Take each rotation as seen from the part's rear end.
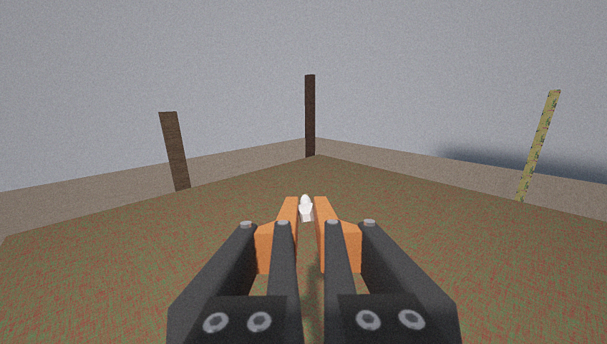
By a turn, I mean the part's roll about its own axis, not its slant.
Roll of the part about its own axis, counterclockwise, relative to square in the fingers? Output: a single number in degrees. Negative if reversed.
9
